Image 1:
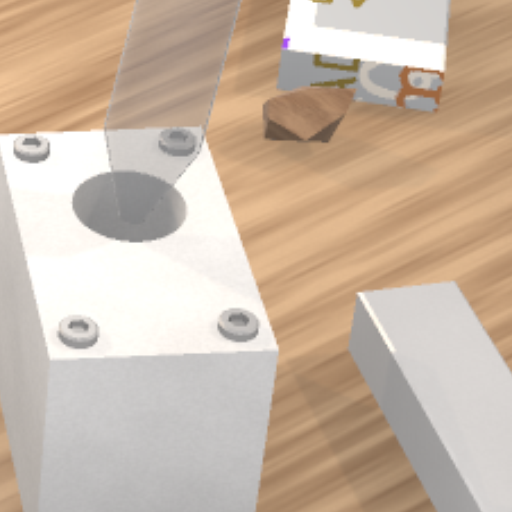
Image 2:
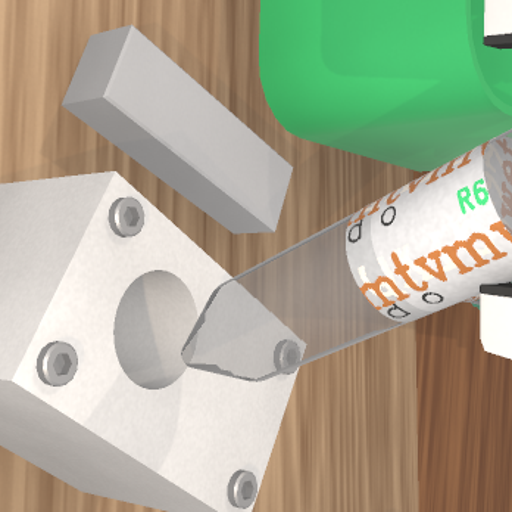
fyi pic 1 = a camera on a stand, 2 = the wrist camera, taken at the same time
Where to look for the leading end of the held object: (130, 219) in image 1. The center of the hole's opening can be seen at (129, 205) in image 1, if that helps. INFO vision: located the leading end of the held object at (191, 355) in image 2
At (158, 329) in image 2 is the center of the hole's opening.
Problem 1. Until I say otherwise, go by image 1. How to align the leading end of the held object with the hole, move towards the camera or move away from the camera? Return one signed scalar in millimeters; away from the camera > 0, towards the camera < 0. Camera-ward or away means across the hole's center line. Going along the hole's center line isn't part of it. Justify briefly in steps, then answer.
Image 1: tip at (130, 219), hole at (129, 205)
Image 2: tip at (191, 355), hole at (158, 329)
Let g be the gap along the axis, d the offset away from image 1's camera, and s the offset to the right in image 1
s ≈ 0.5 mm
In image 1 it looks -2.2 mm out along the axis: 0.79 g + 0.62 d = -2.2
In image 2 it looks 6.0 mm out along the axis: 0.7 g - 0.55 d + 0.46 s = 6.0
Solving: g = 2.7 mm, d = -7.0 mm
=> +7.0
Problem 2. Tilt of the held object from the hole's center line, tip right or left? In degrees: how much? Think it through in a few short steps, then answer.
Tip at (130, 219)
30 mm back along its center line: (173, 57)
If it were straight, that would be at (144, 78)
The difference has a component of 26.8 px right
At about 6.09 px/mm, that's 26.8 / 6.09 = 4.4 mm
Its tail end leans asin(4.4 / 30) = 8° that way, so its tip points left
=> Left, 8°
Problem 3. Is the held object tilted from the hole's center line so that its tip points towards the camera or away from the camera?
Towards
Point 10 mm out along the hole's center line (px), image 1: (133, 160)
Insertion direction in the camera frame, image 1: [0.03, 0.83, 0.56]
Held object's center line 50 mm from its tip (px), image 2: (408, 253)
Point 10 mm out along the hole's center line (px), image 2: (200, 331)
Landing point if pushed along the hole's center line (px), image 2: (179, 355)
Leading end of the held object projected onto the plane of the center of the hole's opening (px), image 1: (129, 231)
